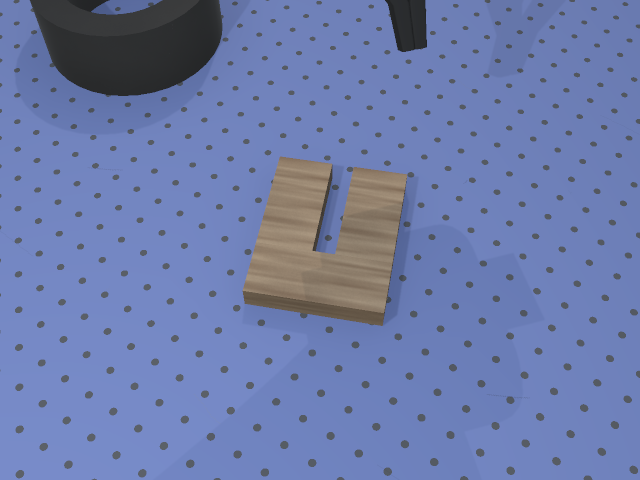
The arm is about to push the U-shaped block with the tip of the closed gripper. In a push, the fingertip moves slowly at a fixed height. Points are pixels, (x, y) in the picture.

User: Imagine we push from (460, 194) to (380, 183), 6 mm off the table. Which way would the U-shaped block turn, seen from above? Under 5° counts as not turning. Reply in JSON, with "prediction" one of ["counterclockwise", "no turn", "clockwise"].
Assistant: {"prediction": "counterclockwise"}
